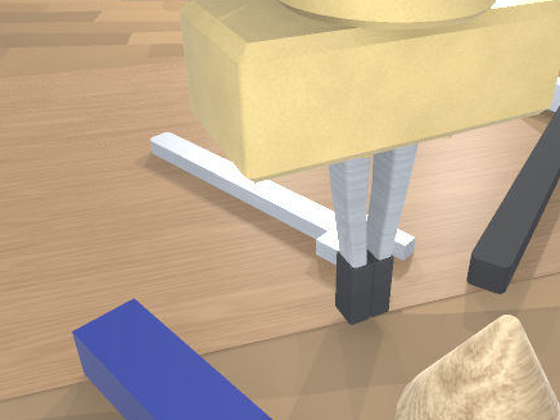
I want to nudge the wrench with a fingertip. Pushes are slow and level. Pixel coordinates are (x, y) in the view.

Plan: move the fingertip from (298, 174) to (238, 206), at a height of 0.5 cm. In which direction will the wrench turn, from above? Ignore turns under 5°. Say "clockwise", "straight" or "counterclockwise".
counterclockwise
